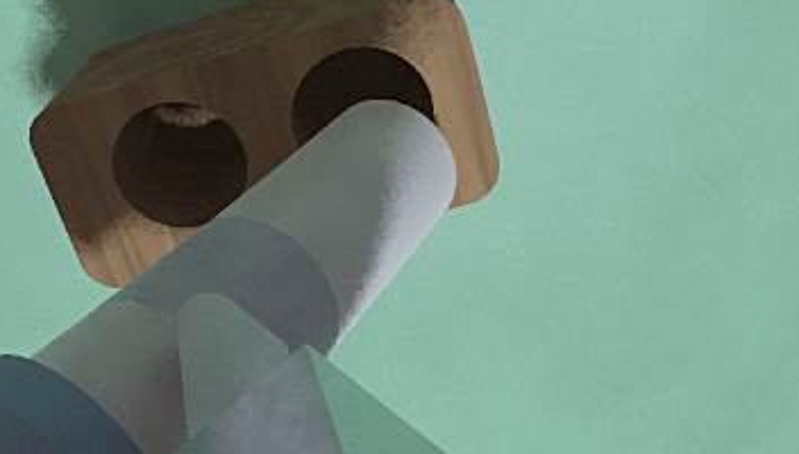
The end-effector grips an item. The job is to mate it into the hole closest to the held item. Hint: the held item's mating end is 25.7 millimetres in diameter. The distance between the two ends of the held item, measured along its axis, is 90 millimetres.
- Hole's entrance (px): (362, 116)
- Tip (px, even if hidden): (391, 164)
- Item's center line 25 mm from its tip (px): (326, 231)
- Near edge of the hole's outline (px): (352, 47)
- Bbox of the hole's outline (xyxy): [291, 47, 433, 182]
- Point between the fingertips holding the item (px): (108, 436)
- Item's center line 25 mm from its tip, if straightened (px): (401, 230)
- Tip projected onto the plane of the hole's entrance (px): (389, 152)
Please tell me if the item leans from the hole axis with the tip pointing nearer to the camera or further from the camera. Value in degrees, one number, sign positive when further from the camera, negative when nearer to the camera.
0
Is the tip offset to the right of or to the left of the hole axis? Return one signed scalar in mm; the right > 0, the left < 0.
+4.2
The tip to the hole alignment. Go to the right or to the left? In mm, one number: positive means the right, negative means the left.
-4.2
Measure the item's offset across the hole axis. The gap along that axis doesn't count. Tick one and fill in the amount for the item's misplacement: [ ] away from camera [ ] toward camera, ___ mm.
Away from camera, 7.7 mm
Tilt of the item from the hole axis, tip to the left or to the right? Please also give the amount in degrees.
Right, 28°
